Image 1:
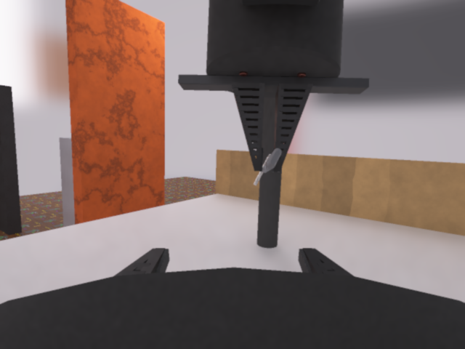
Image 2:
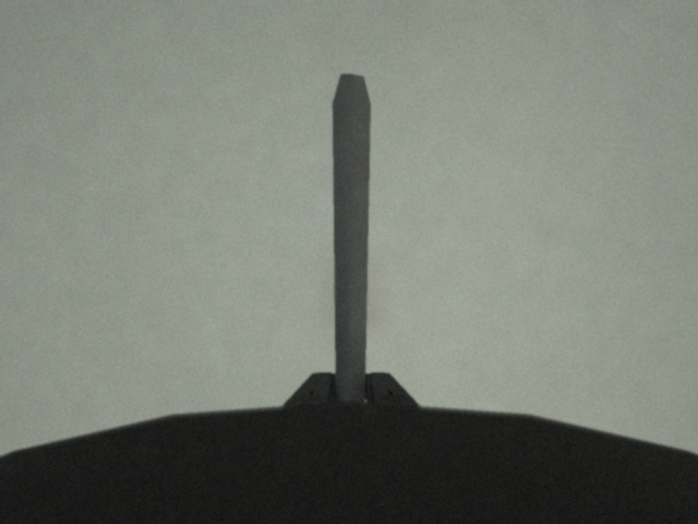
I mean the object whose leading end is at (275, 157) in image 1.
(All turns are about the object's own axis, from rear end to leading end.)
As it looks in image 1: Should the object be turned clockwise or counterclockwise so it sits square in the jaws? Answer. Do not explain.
Counterclockwise

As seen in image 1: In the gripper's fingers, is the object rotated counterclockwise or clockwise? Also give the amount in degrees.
25 degrees clockwise

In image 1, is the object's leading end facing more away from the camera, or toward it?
Toward

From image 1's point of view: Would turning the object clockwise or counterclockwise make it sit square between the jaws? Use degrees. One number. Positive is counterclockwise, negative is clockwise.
25
